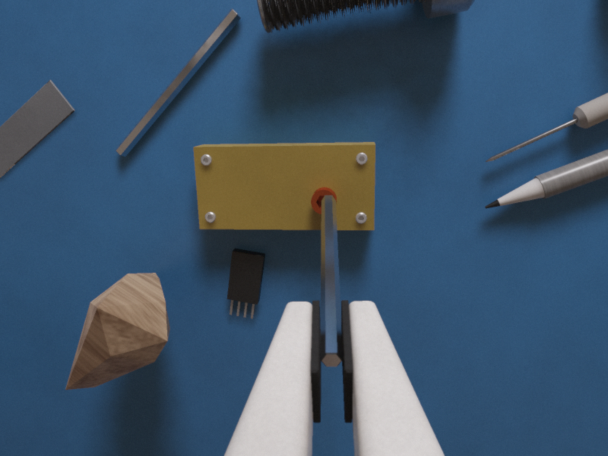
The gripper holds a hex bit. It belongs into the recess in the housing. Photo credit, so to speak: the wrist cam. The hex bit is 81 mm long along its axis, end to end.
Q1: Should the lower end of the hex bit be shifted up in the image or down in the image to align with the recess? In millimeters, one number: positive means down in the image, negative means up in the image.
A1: 2.6
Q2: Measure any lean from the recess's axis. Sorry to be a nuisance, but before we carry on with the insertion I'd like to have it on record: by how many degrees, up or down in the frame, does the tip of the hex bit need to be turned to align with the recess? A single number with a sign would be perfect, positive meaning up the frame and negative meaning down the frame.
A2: -17°
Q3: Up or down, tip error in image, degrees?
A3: Up 17°
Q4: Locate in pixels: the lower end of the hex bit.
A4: (328, 200)
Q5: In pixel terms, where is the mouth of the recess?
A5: (323, 202)
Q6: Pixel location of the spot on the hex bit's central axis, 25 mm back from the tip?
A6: (329, 235)
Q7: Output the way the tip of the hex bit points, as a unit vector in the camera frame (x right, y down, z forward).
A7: [0.04, -0.53, 0.85]
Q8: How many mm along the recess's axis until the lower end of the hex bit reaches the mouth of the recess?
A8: Can't tell exactly when looking along the axis: about 0 to 14 mm. A side view would help.
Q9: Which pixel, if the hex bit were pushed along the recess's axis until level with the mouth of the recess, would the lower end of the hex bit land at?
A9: (329, 195)
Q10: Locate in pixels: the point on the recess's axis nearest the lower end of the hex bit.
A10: (321, 206)
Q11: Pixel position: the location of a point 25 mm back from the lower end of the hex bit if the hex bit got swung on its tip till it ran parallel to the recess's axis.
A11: (324, 214)
